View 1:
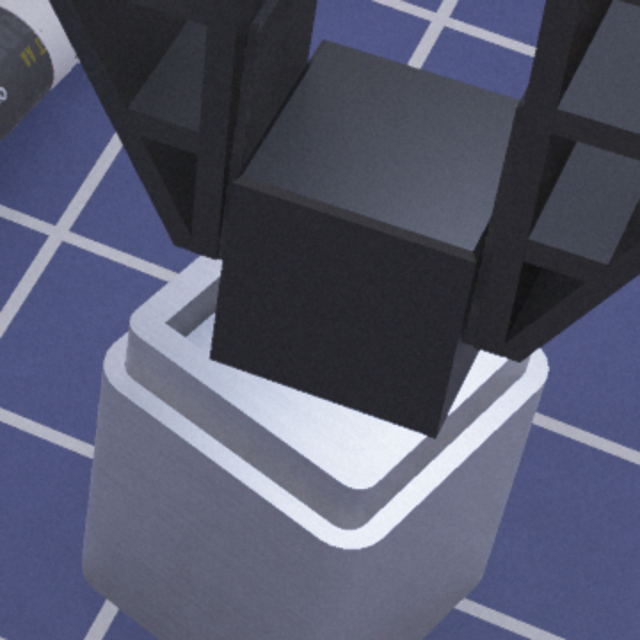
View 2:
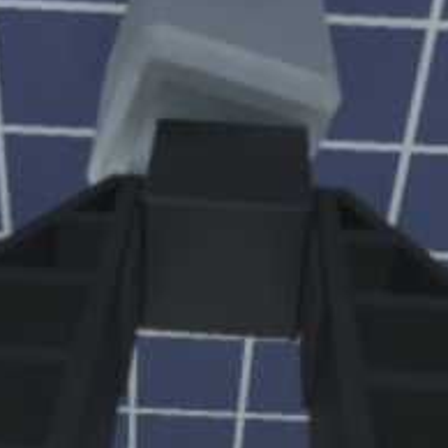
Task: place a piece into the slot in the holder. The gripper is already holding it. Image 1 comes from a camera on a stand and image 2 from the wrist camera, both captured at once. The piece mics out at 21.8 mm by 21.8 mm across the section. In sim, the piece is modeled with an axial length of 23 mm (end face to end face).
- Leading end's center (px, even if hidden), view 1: (361, 327)
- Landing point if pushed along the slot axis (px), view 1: (356, 347)
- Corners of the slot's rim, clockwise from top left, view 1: (164, 323), (316, 193), (506, 320), (355, 459)
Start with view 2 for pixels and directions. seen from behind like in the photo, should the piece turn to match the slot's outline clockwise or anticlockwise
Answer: clockwise
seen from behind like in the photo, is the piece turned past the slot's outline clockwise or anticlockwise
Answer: anticlockwise
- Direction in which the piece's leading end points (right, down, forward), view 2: [0.06, -0.54, 0.84]
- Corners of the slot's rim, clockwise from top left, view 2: (161, 77), (309, 124), (252, 237), (116, 198)
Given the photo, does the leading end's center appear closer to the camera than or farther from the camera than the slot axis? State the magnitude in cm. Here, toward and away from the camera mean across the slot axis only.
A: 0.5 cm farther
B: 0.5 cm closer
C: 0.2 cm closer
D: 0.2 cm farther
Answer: D
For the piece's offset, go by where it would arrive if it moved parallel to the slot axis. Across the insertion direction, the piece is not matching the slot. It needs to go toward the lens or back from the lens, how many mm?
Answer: Toward the lens, 2 mm.
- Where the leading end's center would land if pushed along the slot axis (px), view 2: (228, 174)
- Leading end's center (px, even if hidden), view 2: (228, 185)
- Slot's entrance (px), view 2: (209, 162)
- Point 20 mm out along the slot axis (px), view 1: (366, 179)
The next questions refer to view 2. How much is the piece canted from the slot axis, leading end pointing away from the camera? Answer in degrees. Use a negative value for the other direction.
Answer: +6
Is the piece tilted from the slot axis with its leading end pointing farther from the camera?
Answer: Yes
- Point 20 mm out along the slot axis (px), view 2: (208, 246)
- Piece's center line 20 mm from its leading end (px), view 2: (223, 261)
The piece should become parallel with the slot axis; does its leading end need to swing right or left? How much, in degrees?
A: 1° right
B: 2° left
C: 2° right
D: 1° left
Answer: B
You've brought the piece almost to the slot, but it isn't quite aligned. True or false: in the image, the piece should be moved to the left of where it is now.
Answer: True
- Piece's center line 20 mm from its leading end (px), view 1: (392, 166)
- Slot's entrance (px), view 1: (335, 321)
